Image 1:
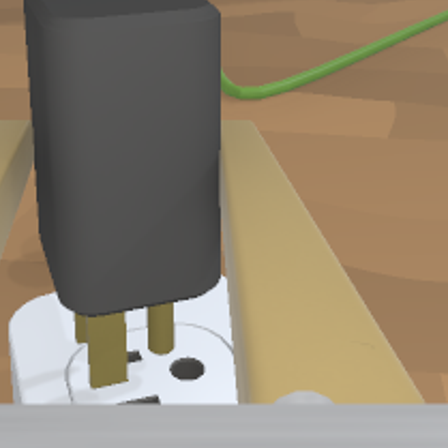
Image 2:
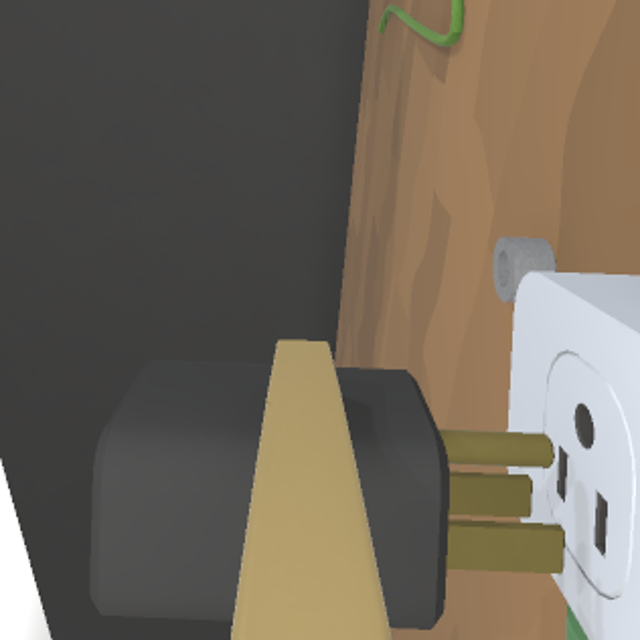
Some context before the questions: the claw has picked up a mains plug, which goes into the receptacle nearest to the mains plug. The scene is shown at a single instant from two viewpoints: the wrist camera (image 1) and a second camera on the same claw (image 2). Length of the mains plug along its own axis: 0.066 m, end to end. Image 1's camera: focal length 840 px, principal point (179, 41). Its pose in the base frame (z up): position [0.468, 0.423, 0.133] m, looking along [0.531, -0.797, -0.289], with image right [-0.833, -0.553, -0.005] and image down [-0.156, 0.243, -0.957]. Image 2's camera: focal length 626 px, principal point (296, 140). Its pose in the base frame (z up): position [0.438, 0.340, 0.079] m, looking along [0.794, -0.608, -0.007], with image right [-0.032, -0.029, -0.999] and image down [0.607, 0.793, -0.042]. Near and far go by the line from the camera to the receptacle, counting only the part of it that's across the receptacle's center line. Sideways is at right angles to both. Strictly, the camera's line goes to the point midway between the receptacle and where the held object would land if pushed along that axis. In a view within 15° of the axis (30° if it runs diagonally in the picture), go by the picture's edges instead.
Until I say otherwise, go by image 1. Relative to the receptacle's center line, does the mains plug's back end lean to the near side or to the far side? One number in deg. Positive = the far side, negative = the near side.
1

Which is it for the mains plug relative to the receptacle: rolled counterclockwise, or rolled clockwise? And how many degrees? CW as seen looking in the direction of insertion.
0 deg

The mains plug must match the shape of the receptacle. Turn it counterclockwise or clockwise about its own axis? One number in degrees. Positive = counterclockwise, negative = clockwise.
0

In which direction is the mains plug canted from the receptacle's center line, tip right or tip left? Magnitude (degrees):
1 deg right
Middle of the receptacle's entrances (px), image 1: (156, 375)
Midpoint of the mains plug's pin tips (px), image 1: (129, 355)
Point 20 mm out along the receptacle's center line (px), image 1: (154, 277)
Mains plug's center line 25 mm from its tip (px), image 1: (124, 227)
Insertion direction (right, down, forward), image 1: [0.01, 0.96, 0.29]
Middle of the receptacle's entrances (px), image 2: (582, 464)
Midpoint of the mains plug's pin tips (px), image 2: (547, 488)
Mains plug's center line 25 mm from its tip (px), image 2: (385, 481)
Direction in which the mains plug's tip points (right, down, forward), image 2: [1.00, 0.04, -0.01]
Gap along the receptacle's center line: 5 mm
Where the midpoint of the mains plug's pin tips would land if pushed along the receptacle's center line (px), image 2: (577, 489)
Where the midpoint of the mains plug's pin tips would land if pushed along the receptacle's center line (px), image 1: (129, 377)

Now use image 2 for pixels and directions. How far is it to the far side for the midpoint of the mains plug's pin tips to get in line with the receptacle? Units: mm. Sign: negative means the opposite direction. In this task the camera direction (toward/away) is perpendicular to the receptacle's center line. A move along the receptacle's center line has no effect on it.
-3

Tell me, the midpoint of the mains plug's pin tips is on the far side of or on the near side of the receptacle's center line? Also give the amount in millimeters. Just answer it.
3 mm to the far side
